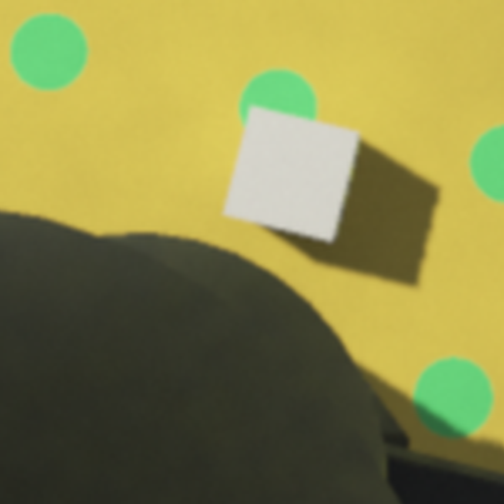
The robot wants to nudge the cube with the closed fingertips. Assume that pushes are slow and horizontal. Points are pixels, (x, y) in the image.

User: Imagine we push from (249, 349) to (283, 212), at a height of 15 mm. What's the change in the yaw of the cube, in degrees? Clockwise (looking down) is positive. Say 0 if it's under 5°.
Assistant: 0
